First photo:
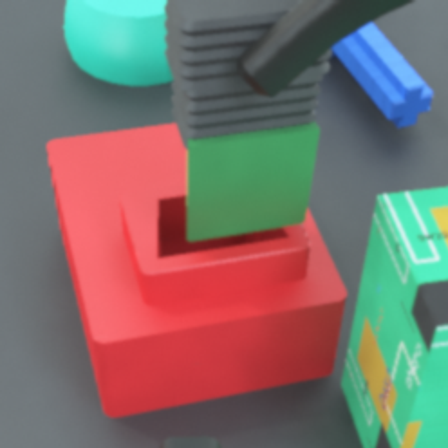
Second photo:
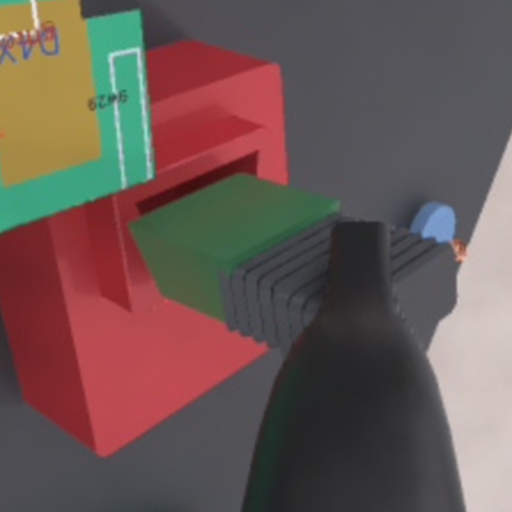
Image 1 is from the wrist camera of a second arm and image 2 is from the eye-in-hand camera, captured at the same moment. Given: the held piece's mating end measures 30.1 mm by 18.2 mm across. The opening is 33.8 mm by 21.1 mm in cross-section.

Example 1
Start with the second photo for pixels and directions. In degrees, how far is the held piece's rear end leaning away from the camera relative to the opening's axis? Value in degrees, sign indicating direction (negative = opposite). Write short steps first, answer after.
If it were straight, the held piece would be seen about 45° from end-on
It's seen about 42° from end-on
Its rear end leans 45 - 42 = 3° towards the camera, so its leading end points away from the camera
Final answer: -3

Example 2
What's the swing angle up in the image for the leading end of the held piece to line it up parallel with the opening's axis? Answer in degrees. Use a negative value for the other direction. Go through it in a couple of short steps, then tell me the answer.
Leading end at [190, 234]
50 mm back along its center line: [370, 299]
If it were straight, that would be at [371, 318]
The difference has a component of 16.9 px up in the image
At about 5.54 px/mm, that's 16.9 / 5.54 = 3.1 mm
Its rear end leans asin(3.1 / 50) = 4° that way, so its leading end points down in the image
Final answer: +4

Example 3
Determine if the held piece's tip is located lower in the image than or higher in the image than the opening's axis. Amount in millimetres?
lower, 4.5 mm

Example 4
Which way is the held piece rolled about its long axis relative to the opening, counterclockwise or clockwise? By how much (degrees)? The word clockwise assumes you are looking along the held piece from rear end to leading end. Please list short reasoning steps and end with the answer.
Across its leading end, its midline runs from [183, 197] to [197, 270]
Matched to the opening, that would run from [183, 197] to [197, 270]
So it's rolled about 0°
Final answer: 0 degrees

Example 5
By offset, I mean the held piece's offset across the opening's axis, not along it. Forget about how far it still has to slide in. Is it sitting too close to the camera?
Yes

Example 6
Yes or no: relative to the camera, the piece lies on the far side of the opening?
No

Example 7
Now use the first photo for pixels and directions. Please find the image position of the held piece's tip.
[237, 207]

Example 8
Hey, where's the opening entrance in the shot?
[213, 219]

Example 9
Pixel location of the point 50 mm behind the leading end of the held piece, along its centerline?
[249, 30]

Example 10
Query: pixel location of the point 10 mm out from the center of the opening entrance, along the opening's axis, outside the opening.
[214, 187]

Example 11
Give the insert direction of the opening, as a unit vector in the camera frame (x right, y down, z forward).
[-0.05, 0.58, 0.81]

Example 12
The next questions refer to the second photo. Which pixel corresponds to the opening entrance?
[206, 218]

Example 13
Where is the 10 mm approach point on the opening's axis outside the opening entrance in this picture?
[237, 232]

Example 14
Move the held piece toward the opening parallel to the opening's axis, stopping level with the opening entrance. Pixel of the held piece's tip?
[184, 231]

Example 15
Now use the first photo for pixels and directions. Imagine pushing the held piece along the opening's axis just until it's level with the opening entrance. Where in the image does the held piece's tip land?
[237, 214]

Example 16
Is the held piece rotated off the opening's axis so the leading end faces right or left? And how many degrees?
left, 1 degree

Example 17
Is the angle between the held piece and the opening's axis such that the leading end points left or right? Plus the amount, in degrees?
left, 1 degree

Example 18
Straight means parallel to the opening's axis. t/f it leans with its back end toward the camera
true

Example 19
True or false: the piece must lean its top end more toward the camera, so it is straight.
False
